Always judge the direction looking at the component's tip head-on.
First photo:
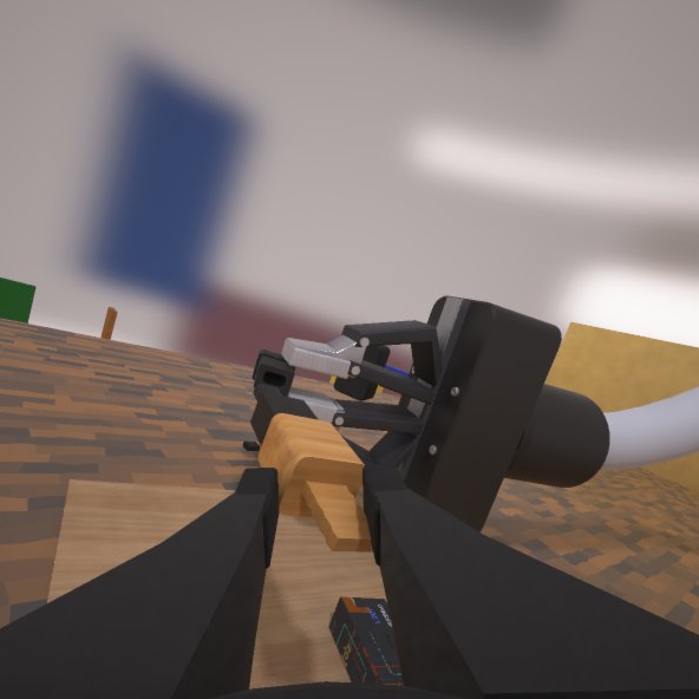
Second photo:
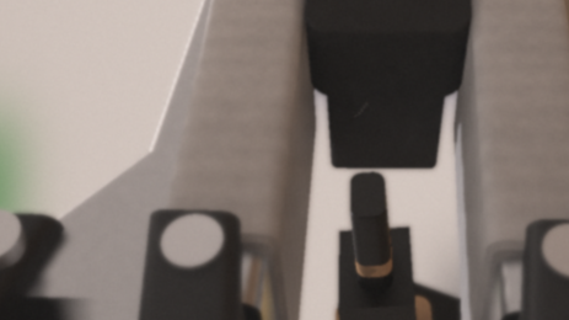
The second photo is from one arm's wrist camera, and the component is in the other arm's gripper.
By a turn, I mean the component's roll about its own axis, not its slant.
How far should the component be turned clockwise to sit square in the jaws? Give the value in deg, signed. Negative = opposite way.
24
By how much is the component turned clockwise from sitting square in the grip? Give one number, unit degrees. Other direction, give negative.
-24
